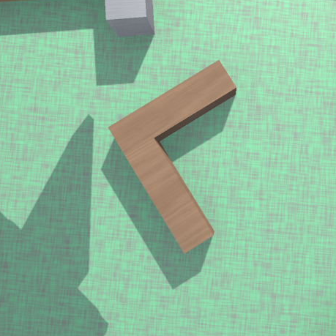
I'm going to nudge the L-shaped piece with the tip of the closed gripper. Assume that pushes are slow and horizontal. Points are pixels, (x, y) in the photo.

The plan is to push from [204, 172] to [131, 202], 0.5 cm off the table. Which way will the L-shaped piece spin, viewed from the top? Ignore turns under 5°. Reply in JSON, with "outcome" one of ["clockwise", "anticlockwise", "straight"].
{"outcome": "clockwise"}
